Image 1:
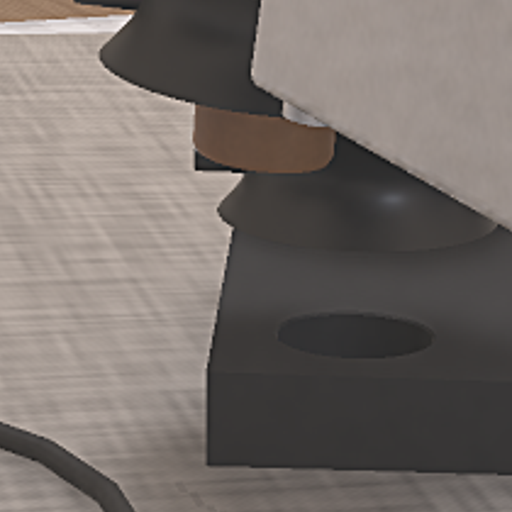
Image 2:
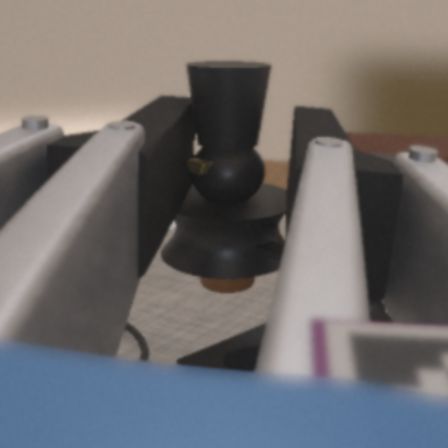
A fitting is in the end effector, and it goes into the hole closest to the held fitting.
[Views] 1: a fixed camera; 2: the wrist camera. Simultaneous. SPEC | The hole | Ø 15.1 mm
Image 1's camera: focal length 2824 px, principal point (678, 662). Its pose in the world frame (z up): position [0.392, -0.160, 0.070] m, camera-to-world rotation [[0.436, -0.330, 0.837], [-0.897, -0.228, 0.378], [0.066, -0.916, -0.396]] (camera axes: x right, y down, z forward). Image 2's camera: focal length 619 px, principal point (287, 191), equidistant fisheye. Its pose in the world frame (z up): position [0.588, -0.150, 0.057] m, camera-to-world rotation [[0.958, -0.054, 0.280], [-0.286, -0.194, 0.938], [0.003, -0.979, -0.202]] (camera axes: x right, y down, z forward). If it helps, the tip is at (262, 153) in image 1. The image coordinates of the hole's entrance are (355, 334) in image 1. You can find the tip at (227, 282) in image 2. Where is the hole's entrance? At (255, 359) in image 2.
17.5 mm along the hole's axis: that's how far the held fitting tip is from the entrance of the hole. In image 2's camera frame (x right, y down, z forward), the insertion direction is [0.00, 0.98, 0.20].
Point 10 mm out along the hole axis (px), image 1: (357, 234)
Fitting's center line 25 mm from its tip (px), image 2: (227, 180)
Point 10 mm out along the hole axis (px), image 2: (254, 321)
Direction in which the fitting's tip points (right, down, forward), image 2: [-0.03, 0.96, 0.28]
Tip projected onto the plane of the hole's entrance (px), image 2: (229, 348)
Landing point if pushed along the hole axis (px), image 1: (261, 331)

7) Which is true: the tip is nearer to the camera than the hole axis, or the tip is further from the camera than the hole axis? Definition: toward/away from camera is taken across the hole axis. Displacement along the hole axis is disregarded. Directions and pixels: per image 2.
Further

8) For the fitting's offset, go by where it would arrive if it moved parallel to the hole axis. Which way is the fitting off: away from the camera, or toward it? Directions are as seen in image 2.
away

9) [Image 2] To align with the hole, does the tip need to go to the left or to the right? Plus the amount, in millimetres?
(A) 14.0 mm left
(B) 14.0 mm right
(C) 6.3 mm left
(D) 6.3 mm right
D

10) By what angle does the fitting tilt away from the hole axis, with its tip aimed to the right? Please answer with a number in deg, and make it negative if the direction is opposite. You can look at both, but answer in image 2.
-1

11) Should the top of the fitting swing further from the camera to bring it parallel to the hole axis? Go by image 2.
Yes

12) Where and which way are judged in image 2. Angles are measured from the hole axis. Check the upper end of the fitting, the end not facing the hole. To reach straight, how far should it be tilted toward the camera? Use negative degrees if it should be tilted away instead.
-5°

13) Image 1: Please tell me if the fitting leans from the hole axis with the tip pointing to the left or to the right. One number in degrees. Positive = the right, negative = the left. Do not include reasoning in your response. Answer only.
-4
